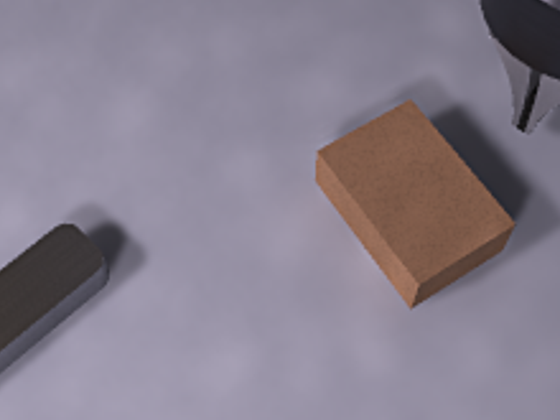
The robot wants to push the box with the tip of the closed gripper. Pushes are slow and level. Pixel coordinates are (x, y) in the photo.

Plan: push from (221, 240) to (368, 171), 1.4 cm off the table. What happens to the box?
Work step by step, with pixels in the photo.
In the photo, it goes mostly right.
The center of mass is at (410, 201).
The push's line passes above the center of mass.
Pushing right, above the center of mass, turns it clockwise.
Answer: It slides, and turns clockwise by about 30° (seen from above).
